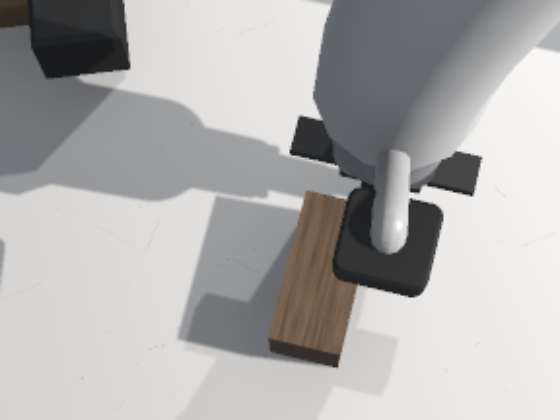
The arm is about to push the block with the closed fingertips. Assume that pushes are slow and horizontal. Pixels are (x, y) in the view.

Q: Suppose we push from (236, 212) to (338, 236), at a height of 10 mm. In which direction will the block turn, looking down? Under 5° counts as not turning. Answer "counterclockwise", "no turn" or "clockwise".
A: clockwise
